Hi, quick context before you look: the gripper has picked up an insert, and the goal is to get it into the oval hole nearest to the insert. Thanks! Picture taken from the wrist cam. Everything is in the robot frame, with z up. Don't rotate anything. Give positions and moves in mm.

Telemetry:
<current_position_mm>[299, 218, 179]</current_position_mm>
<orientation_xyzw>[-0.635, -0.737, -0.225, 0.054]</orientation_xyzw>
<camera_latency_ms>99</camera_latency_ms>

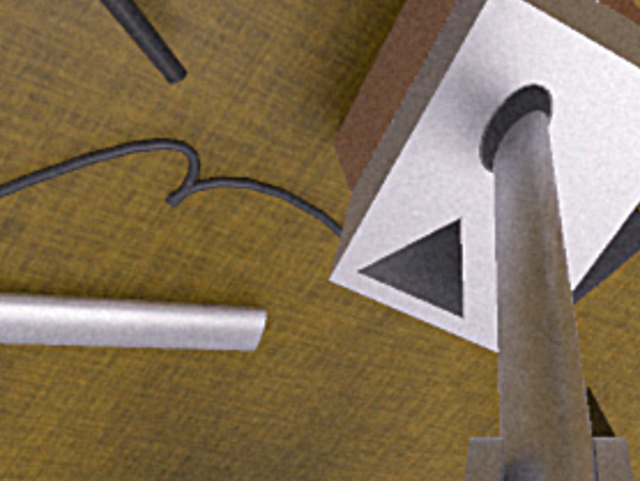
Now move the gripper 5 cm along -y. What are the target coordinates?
[299, 168, 179]
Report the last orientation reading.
[-0.635, -0.737, -0.225, 0.054]
